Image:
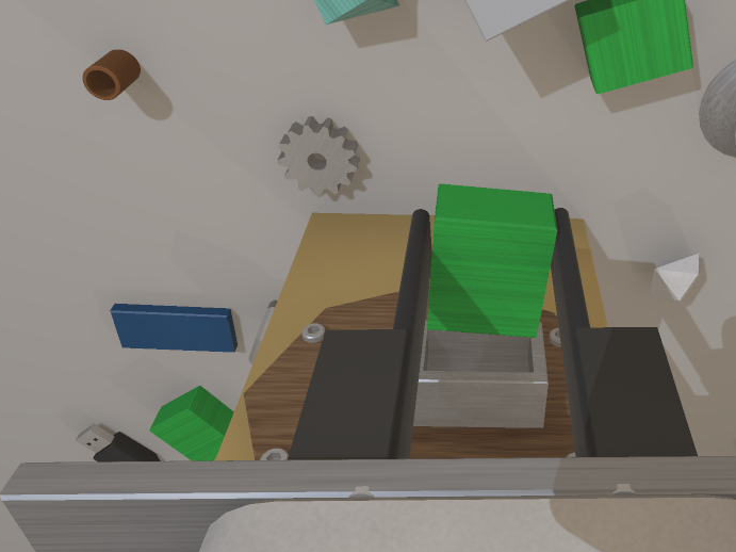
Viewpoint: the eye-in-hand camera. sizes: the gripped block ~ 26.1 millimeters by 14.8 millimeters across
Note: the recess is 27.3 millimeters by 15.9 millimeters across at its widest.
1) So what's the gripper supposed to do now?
Swing the gripped block's tail end 4.2° to the left, pivoting on its leading end. Move the gripped block 1 mm to the left. Then push it straight in.

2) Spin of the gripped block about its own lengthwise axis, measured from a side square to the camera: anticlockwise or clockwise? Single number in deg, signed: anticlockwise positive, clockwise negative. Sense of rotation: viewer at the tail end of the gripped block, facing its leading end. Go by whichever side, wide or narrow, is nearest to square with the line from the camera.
4.5

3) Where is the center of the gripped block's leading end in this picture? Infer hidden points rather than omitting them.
(481, 314)

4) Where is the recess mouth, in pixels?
(478, 349)

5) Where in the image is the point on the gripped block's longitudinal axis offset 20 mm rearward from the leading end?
(490, 249)

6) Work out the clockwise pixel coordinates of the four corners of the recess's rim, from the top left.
(427, 327), (530, 329), (533, 372), (423, 370)

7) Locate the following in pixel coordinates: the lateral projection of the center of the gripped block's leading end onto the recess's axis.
(479, 314)
